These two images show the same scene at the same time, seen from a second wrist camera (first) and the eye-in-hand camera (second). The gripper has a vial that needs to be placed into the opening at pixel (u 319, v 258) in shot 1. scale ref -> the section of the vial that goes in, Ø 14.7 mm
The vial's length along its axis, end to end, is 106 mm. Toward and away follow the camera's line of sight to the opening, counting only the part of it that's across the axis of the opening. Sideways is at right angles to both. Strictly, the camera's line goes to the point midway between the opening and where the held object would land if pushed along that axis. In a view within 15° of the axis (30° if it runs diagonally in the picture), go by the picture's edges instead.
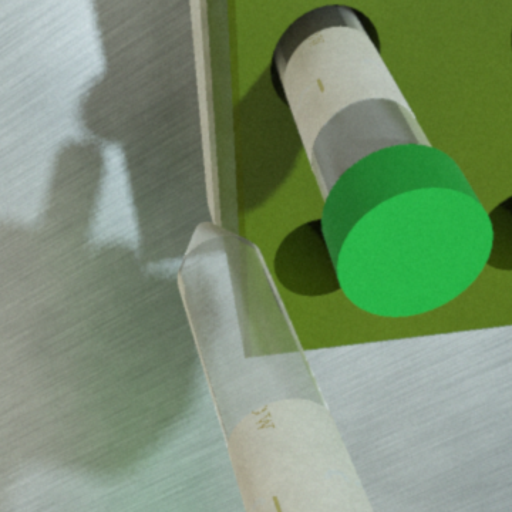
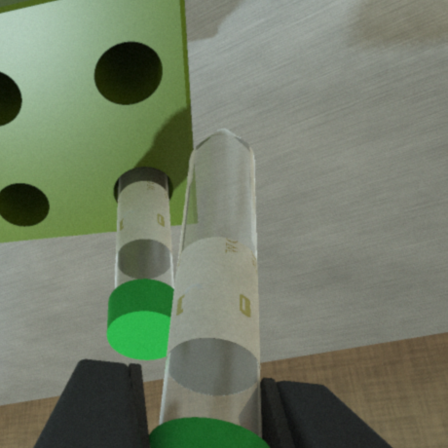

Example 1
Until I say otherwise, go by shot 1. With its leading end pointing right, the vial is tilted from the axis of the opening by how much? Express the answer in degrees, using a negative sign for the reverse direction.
-6

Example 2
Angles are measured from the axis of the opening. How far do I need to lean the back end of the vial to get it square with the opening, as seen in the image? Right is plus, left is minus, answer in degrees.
-6°
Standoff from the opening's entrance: 10.4 mm

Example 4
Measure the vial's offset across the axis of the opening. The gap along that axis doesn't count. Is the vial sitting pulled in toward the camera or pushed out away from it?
Pulled in toward the camera, 19.9 mm.

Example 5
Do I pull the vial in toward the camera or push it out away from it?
Push it out away from the camera, 19.9 mm.
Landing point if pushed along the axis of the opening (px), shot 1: (200, 201)
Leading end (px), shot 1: (204, 230)
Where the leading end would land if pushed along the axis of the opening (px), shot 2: (218, 115)

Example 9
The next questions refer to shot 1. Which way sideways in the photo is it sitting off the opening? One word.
left
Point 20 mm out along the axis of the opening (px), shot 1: (339, 319)

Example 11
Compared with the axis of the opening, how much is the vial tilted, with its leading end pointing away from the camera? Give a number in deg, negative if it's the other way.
-4

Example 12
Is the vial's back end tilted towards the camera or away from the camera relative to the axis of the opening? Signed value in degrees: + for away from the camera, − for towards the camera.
+4
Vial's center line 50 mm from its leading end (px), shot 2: (216, 258)
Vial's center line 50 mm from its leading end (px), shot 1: (276, 425)
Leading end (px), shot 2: (222, 134)
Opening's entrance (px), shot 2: (127, 74)
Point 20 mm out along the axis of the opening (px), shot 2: (127, 111)

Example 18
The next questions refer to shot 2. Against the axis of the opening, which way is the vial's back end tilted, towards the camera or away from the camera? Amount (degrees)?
Towards, 3°

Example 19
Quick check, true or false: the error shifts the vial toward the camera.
False

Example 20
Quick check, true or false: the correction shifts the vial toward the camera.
True
